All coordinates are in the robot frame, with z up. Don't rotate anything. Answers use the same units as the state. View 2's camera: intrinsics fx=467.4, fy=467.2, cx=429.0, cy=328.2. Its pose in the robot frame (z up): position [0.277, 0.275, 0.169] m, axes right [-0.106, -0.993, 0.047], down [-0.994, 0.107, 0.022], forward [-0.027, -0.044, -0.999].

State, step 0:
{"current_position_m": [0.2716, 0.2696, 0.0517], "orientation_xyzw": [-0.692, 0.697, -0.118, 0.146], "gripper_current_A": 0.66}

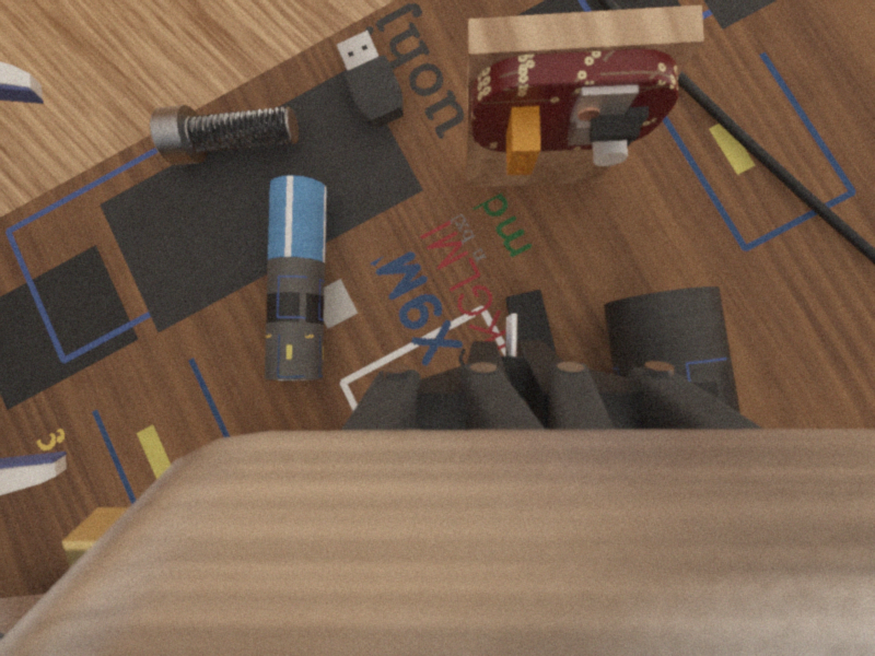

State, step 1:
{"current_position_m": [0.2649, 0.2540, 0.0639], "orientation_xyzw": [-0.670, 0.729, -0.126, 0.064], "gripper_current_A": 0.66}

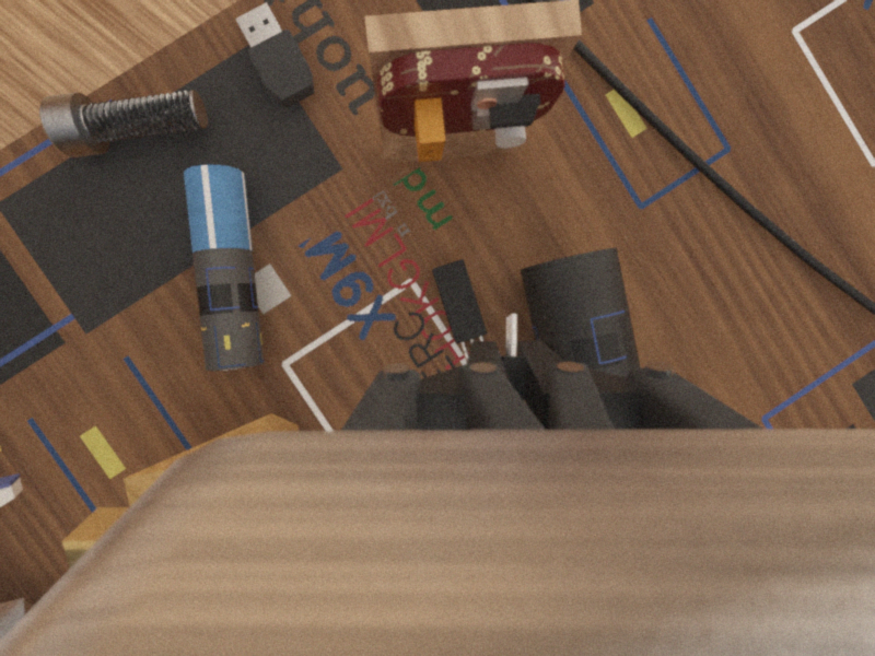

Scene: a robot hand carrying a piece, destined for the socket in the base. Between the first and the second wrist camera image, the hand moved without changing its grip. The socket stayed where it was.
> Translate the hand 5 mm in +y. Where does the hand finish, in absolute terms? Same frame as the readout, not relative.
[0.2649, 0.2590, 0.0639]
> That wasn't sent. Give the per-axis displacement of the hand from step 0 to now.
[-0.0067, -0.0156, 0.0122]
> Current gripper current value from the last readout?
0.66 A
